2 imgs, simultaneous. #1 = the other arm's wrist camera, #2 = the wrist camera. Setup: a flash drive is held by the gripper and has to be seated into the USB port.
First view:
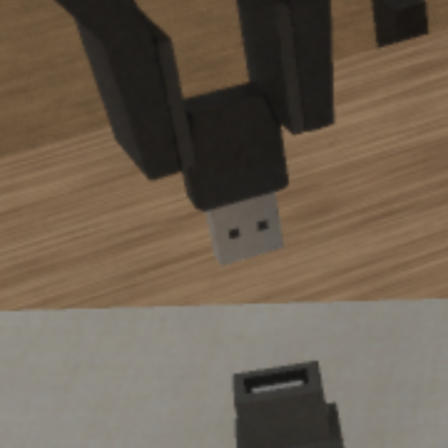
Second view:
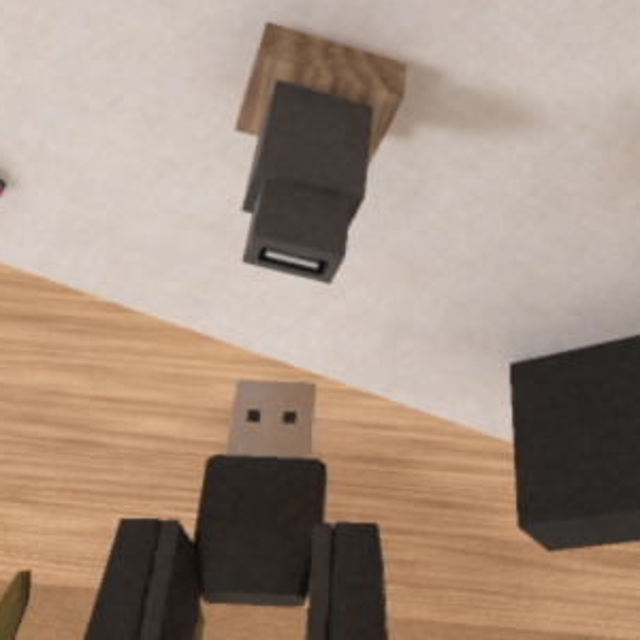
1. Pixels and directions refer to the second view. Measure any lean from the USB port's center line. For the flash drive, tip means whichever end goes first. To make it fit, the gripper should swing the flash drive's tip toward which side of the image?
Right
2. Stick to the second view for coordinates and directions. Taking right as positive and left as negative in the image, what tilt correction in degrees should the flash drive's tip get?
2°
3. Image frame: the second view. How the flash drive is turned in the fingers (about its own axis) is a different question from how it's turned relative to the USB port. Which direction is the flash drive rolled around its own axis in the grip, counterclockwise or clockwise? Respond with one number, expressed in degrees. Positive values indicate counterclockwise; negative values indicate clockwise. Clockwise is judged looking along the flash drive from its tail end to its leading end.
-4
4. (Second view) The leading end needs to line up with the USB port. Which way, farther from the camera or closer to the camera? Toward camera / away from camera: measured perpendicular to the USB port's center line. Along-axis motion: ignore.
farther
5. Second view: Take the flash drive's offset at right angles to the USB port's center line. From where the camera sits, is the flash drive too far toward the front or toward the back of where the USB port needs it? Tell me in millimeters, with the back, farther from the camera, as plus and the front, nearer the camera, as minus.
-4.5 mm
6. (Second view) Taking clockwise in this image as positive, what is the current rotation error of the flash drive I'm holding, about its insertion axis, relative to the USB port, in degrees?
-17°
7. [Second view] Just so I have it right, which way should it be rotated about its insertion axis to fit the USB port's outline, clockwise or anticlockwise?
Clockwise
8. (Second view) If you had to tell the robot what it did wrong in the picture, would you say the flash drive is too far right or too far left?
I'd say it's too far right.
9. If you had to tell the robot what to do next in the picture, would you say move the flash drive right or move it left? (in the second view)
I'd say move it left.
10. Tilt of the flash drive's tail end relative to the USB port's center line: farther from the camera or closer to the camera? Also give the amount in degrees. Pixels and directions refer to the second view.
0°
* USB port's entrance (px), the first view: x=276, y=380
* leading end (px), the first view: x=248, y=251
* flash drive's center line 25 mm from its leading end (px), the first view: x=226, y=121
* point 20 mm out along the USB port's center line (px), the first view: x=256, y=294
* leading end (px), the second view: x=276, y=387
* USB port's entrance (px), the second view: x=292, y=261
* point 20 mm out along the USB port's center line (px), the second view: x=276, y=362
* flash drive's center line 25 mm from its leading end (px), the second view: x=256, y=564
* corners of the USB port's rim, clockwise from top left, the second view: x=262, y=245, x=329, y=262, x=321, y=276, x=256, y=259
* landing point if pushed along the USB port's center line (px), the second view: x=299, y=247
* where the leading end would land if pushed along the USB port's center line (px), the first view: x=274, y=366
